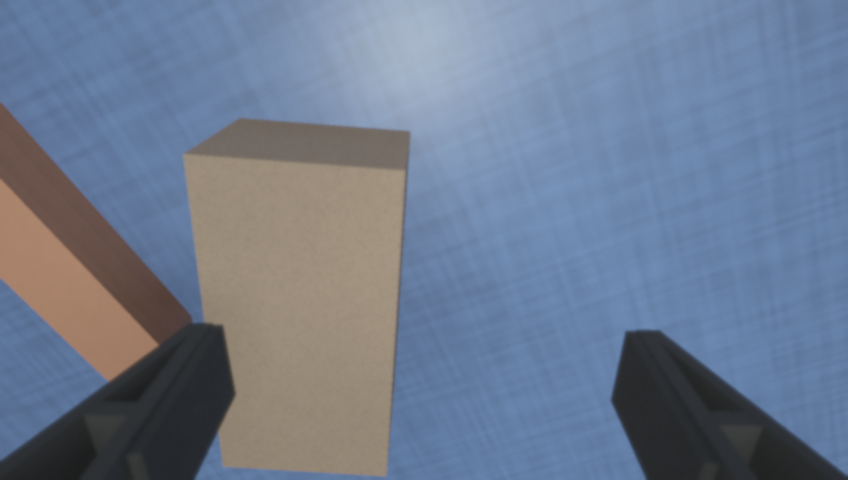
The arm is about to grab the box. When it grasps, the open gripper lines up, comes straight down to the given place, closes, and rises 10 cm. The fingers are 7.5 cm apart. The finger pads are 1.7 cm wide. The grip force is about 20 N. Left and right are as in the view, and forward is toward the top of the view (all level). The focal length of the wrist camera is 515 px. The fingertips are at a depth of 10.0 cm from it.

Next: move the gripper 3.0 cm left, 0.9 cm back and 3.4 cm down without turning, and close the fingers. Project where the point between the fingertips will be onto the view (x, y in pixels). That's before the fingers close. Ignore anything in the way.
(310, 305)

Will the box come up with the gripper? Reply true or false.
true
